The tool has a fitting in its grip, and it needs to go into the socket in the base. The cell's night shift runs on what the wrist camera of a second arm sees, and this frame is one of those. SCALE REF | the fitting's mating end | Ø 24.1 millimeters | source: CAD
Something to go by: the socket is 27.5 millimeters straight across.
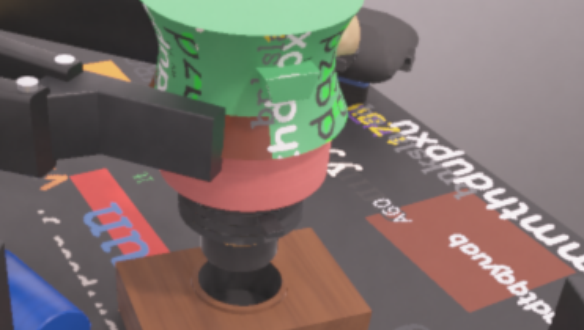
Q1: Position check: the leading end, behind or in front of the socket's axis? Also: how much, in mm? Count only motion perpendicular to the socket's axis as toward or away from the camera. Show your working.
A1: Leading end at [239, 248], socket at [240, 278]
Gap along the axis ≈ 11.8 mm
Pushed straight in, it lands at [237, 277]
Its miss has a component of 0.8 px away from the viewer
Scale that way ≈ 1.94 px/mm
Offset = 0.8 / 1.94 = 0.4 mm
So: 0.4 mm behind
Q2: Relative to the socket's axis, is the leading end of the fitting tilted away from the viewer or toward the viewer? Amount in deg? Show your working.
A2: If it were straight, the fitting would be seen about 53° from end-on
It's seen about 51° from end-on
Its top leans 53 - 51 = 2° toward the viewer, so its leading end points away from the viewer
So: 2 deg away
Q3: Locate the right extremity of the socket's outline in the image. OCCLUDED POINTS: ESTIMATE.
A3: [282, 281]
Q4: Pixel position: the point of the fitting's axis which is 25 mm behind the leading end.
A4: [242, 181]
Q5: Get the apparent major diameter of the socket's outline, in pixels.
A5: 84
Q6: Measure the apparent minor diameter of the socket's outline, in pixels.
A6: 53
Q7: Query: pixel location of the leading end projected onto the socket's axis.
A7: [242, 249]
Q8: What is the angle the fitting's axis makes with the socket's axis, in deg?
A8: 2
